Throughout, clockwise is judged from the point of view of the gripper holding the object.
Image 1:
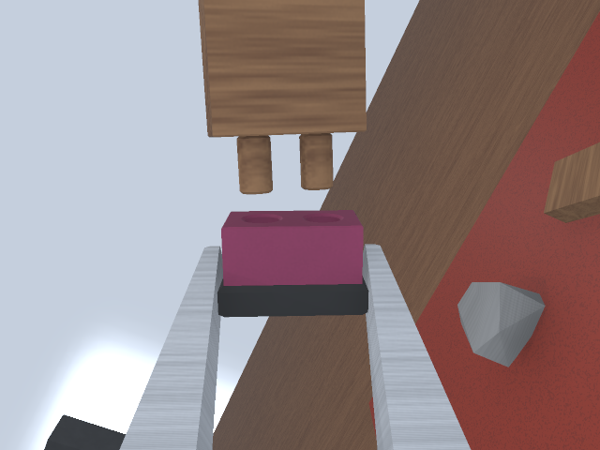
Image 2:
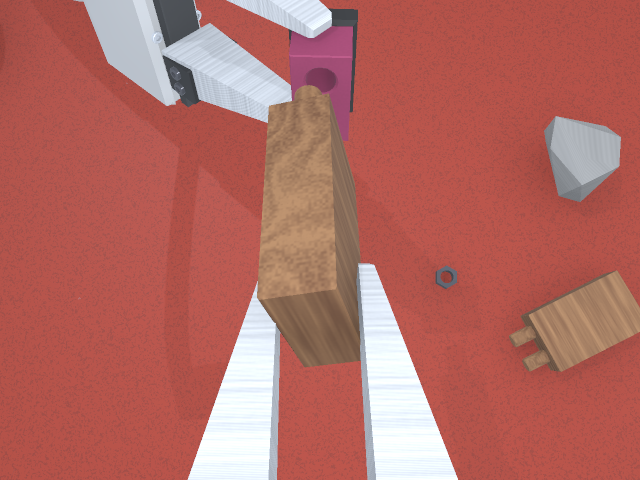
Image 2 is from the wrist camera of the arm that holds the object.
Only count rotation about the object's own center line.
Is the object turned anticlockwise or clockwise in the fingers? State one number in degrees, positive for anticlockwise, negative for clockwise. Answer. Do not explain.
13
